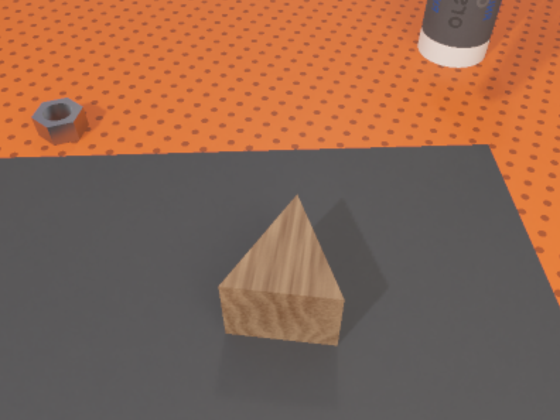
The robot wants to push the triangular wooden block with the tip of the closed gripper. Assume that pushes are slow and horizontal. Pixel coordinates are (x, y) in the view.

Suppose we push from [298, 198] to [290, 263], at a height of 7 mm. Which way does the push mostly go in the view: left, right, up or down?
down

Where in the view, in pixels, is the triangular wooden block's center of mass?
[286, 282]

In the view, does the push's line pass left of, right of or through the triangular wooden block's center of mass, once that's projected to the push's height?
Through it

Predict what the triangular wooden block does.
It slides along with almost no turn.
